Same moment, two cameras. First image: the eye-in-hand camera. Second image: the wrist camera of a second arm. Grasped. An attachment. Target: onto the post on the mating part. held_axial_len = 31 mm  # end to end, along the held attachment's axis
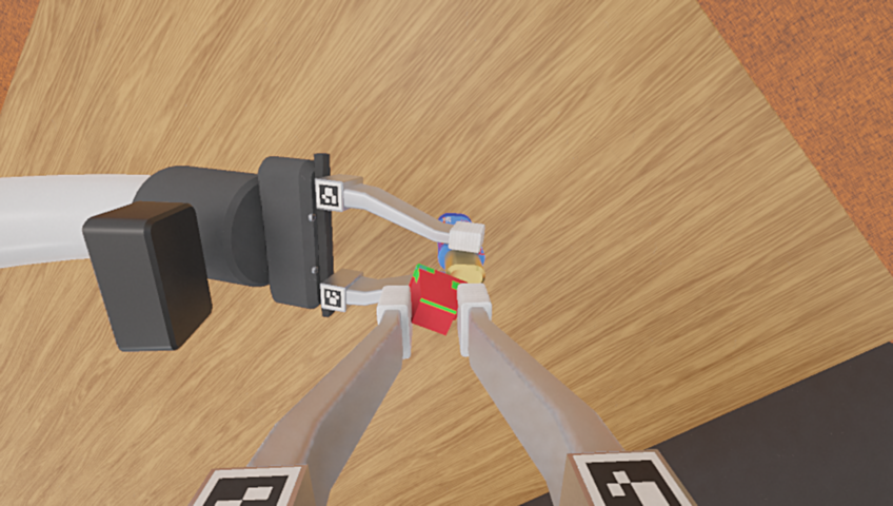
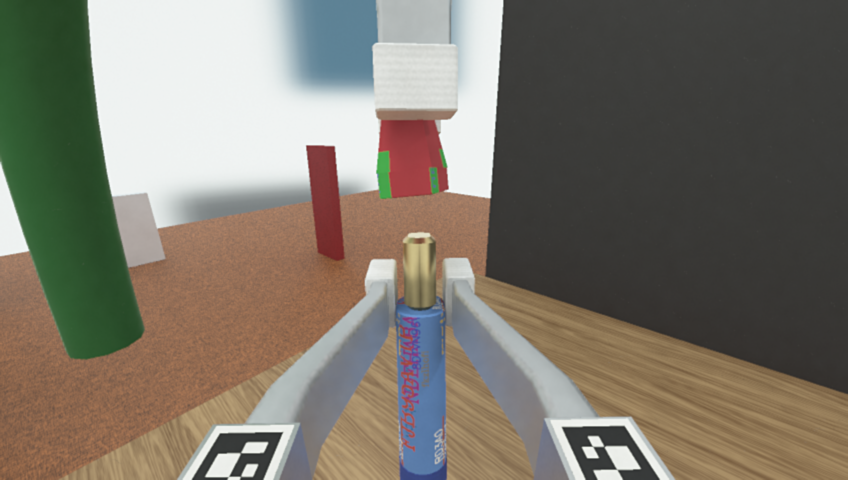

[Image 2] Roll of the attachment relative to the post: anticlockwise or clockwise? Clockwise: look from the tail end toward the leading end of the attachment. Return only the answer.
Clockwise

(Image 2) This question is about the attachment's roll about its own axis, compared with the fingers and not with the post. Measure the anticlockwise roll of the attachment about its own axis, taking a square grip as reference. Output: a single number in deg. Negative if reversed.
-22

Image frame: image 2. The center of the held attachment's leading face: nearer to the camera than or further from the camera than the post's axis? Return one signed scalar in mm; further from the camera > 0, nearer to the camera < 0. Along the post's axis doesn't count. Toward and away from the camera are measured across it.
-15.6

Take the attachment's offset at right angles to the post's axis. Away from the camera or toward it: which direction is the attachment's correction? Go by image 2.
Away from the camera.

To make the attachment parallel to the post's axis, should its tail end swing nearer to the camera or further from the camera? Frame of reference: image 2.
Further

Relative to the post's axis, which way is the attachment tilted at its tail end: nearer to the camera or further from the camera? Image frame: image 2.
Nearer

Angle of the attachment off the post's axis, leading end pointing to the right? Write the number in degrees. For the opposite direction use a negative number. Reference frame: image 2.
5
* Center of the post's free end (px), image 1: [465, 277]
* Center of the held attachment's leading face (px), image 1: [436, 288]
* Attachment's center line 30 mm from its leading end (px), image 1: [434, 316]
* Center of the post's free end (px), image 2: [419, 235]
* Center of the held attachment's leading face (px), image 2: [417, 194]
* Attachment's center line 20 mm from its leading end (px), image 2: [410, 134]
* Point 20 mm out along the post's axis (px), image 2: [418, 184]
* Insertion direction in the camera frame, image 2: [0.02, 0.99, 0.13]
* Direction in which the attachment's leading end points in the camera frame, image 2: [0.10, 0.98, 0.18]
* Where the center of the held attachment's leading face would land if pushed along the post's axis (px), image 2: [418, 240]
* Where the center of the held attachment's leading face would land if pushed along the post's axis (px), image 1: [436, 275]

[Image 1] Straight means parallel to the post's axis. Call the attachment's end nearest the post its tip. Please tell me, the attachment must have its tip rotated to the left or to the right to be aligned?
To the left.
